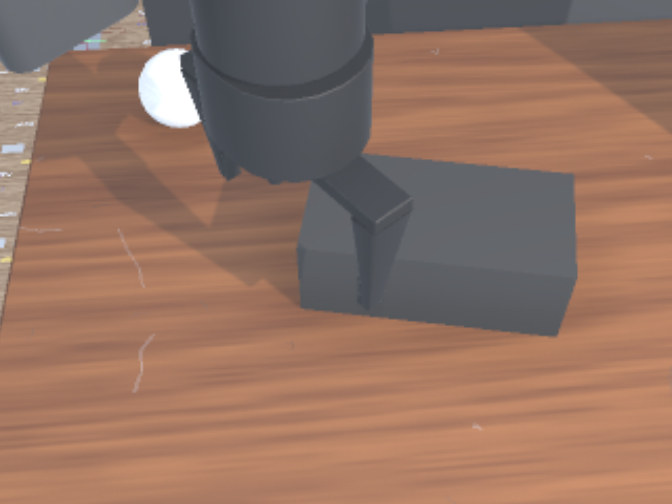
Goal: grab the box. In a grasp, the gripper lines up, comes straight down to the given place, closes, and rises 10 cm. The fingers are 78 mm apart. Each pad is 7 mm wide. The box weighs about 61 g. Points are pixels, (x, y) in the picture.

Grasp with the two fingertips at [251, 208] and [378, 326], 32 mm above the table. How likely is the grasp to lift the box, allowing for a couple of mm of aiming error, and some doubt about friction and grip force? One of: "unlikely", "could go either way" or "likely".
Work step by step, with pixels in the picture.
Way in: clear.
The fingers overlap it by 10 mm from their tips.
They meet a corner or a slope.
That's too steep for friction to hold.
Answer: unlikely
